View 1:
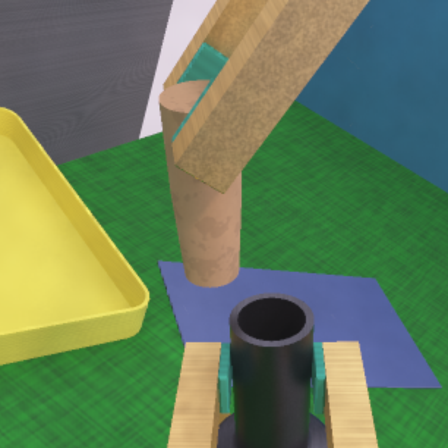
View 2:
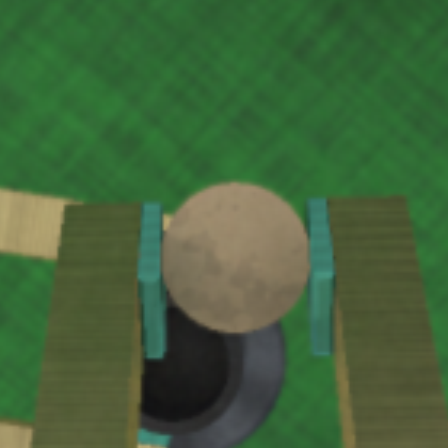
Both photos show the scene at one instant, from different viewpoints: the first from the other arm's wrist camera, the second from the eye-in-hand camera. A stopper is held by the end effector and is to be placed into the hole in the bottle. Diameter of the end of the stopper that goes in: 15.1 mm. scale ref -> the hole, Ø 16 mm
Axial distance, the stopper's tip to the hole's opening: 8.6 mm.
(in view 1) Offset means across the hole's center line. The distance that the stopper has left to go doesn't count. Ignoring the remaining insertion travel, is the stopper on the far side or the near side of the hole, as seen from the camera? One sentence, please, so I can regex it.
It is on the far side.

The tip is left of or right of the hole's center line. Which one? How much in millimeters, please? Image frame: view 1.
13 mm left
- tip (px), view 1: (211, 271)
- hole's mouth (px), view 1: (271, 318)
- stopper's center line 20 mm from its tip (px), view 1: (206, 194)
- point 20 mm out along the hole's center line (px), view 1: (271, 245)
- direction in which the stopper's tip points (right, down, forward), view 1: [0.04, 0.74, 0.67]
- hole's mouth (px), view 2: (171, 364)
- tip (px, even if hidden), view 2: (236, 270)
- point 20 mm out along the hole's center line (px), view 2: (165, 368)
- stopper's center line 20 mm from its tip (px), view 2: (235, 264)
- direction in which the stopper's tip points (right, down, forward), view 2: [0.06, 0.08, 0.99]
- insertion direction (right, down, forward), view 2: [0.06, 0.08, 0.99]
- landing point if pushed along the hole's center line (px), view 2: (236, 272)
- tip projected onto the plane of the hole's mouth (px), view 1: (214, 300)
